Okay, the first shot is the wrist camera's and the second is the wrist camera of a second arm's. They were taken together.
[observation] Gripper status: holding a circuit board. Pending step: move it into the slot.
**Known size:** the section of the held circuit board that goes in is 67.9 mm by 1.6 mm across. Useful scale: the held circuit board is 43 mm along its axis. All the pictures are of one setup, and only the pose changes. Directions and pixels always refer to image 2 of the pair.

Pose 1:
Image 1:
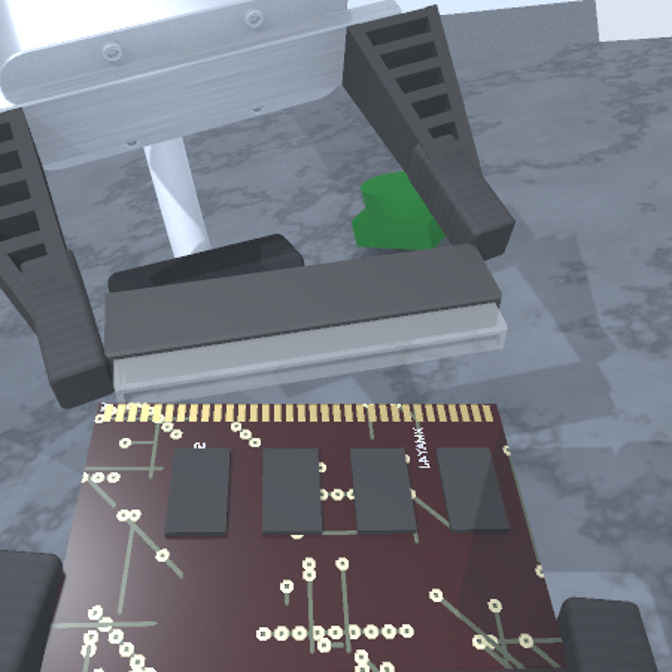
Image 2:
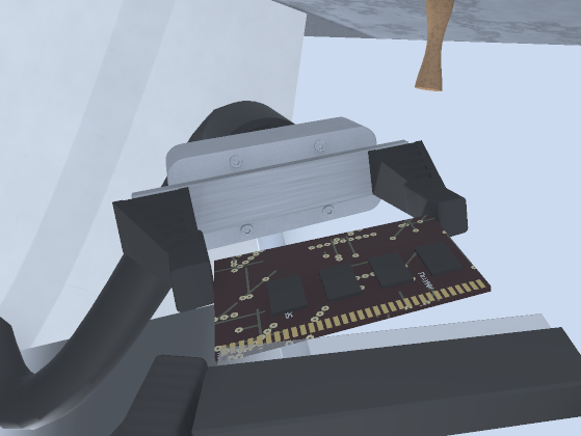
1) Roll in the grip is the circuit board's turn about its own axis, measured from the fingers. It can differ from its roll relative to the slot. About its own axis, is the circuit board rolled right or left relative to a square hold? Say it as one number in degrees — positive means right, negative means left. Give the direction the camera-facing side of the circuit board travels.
-0.9
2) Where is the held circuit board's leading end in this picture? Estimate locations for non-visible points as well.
[363, 322]
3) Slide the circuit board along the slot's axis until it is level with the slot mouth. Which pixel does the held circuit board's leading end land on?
[367, 347]

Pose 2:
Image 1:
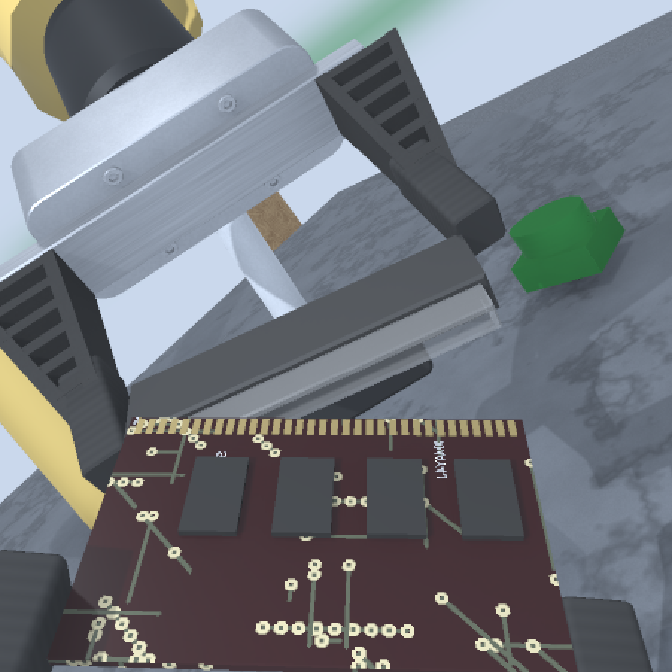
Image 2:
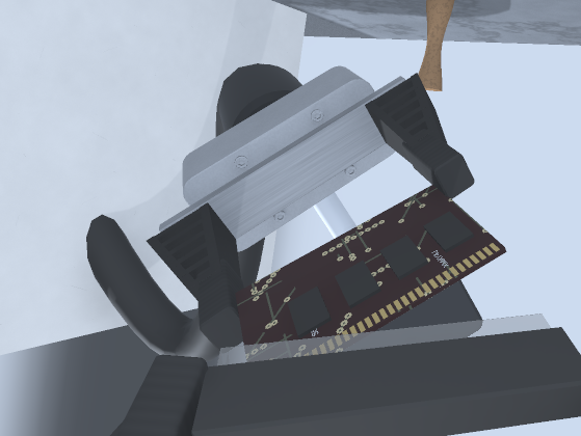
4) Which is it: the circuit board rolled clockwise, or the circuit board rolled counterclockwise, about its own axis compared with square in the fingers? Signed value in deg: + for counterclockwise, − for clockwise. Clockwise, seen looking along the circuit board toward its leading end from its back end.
5.8
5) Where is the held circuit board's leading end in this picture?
[387, 321]
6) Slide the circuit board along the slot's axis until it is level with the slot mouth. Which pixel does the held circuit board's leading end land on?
[391, 339]

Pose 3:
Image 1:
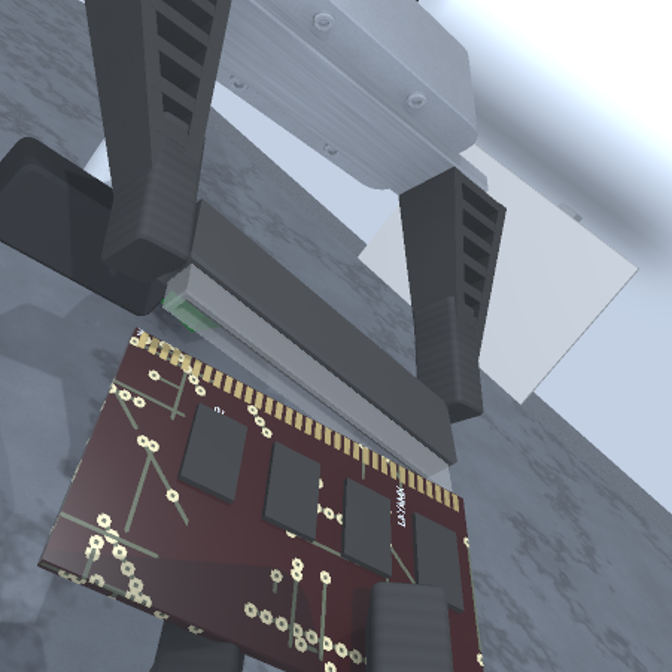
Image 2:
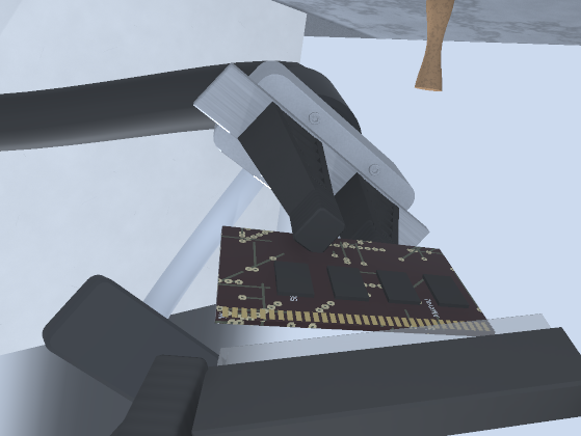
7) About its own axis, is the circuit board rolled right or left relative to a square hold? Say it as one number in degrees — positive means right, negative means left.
-30.6
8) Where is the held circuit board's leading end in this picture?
[367, 328]
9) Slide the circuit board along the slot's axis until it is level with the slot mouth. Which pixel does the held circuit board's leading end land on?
[369, 342]
